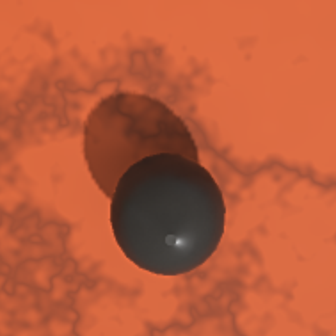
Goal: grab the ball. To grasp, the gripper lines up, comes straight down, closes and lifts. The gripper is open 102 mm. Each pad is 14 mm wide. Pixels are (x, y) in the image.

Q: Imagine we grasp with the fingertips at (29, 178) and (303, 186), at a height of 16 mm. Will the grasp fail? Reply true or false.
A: false
